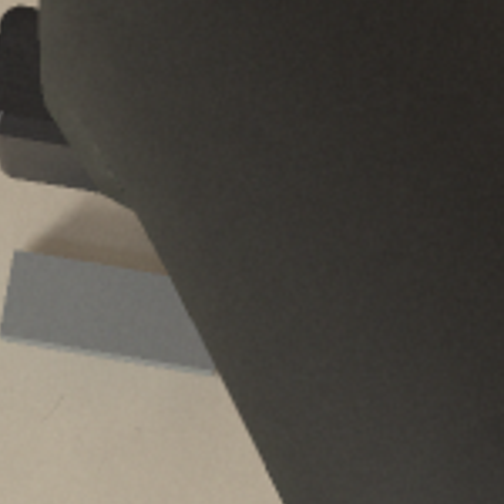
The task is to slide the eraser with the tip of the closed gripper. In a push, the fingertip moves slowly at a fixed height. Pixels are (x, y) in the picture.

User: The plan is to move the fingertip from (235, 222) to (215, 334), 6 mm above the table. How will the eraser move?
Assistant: It slides, and turns clockwise by about 20° (seen from above).
